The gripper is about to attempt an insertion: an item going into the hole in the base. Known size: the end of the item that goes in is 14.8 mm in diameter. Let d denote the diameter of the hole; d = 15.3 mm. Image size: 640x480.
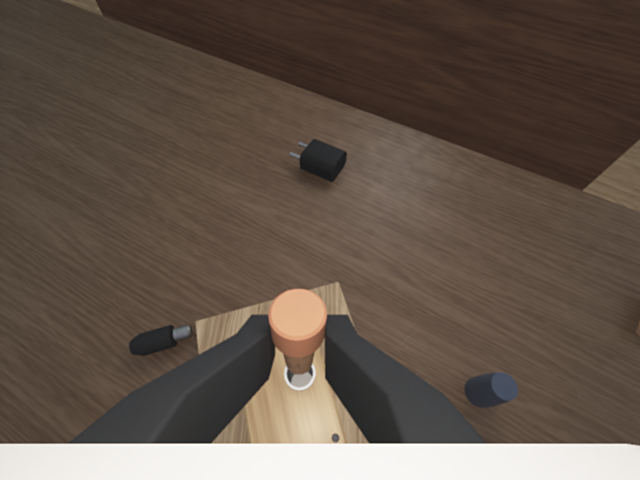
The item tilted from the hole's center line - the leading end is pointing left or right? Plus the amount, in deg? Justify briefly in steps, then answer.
Leading end at [299, 361]
30 mm back along its center line: [298, 329]
If it were straight, that would be at [296, 346]
The difference has a component of 1.6 px right
At about 2.63 px/mm, that's 1.6 / 2.63 = 0.6 mm
Its top leans asin(0.6 / 30) = 1° that way, so its leading end points left
=> Left, 1°
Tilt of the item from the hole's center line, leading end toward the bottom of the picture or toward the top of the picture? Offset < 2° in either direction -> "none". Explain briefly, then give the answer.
Leading end at [299, 361]
30 mm back along its center line: [298, 329]
If it were straight, that would be at [296, 346]
The difference has a component of 16.8 px toward the top of the picture
At about 2.67 px/mm, that's 16.8 / 2.67 = 6.3 mm
Its top leans asin(6.3 / 30) = 12° that way, so its leading end points toward the bottom of the picture
=> Down
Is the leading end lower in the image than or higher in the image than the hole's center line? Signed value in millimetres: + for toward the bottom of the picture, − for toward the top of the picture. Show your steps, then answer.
Leading end at [299, 361], hole at [299, 373]
Gap along the axis ≈ 44.7 mm
Pushed straight in, it lands at [302, 375]
Its miss has a component of 2.5 px toward the bottom of the picture
Scale that way ≈ 1.86 px/mm
Offset = 2.5 / 1.86 = 1.3 mm
=> +1.3
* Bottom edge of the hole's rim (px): [299, 387]
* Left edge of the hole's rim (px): [286, 373]
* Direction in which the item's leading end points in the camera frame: [-0.04, 0.68, 0.73]
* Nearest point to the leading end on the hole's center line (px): [296, 357]
